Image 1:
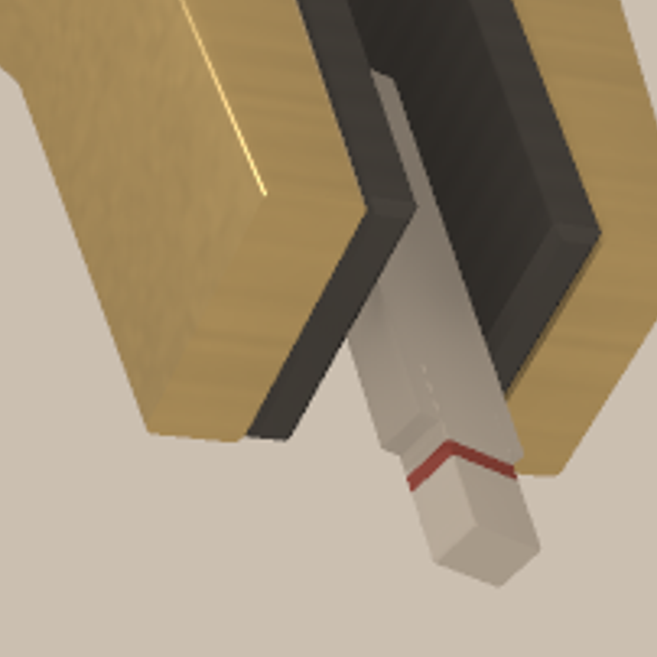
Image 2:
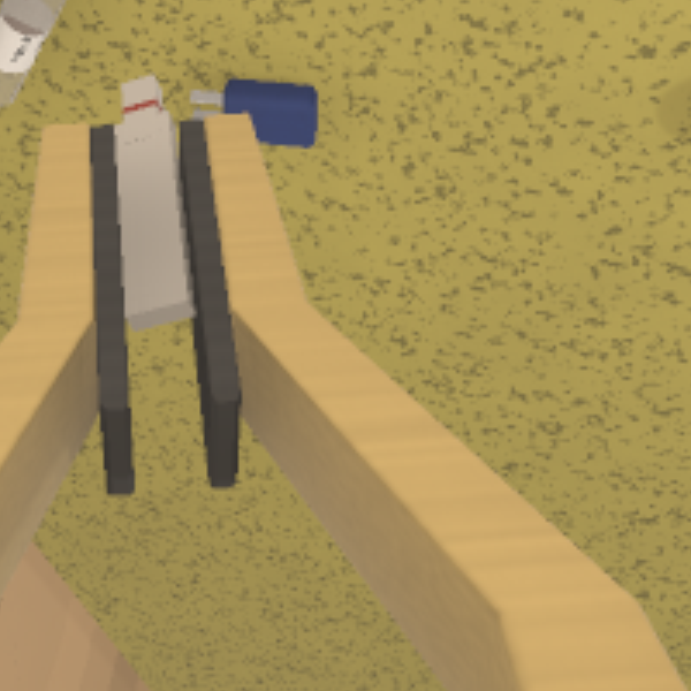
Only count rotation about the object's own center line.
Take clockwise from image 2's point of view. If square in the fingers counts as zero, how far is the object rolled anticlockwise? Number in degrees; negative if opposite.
17.6
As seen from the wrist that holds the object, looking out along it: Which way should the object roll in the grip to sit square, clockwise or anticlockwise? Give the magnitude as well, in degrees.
17.6° clockwise
